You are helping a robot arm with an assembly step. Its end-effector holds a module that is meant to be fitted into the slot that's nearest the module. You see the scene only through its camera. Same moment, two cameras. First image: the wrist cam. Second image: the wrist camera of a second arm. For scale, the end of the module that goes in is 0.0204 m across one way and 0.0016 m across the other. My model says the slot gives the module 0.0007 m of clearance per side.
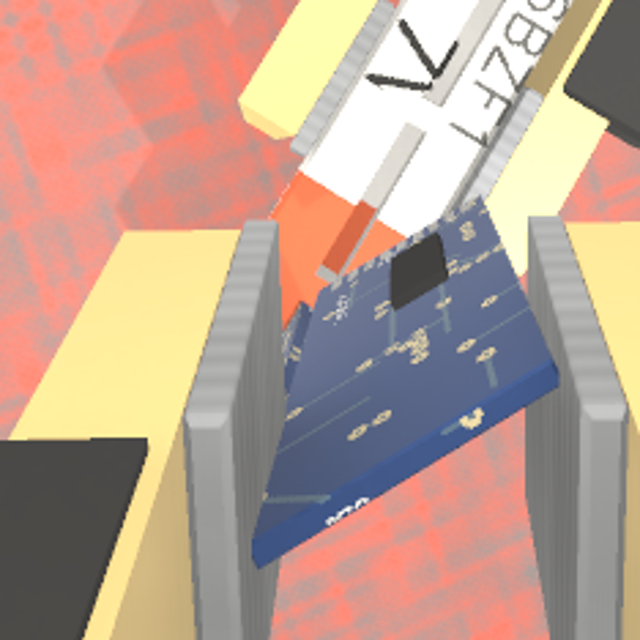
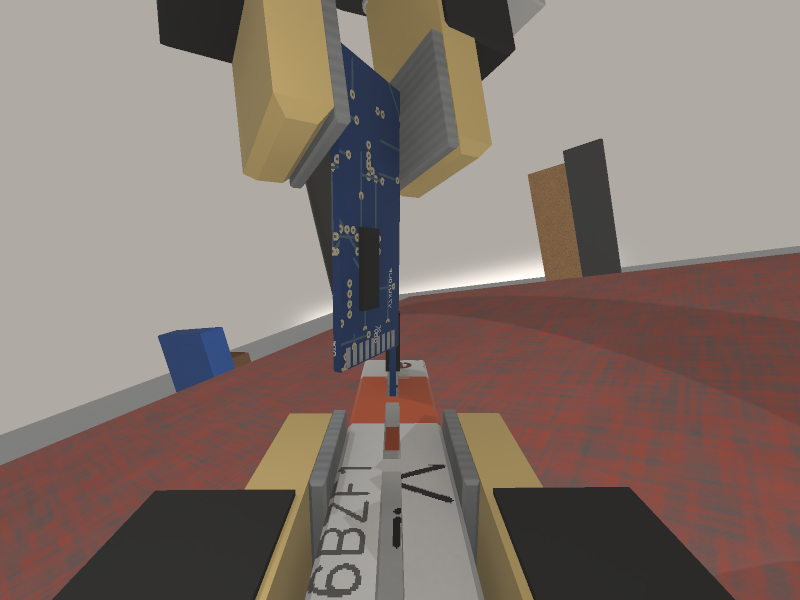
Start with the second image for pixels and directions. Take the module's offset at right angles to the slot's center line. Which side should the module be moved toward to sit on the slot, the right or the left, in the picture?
right
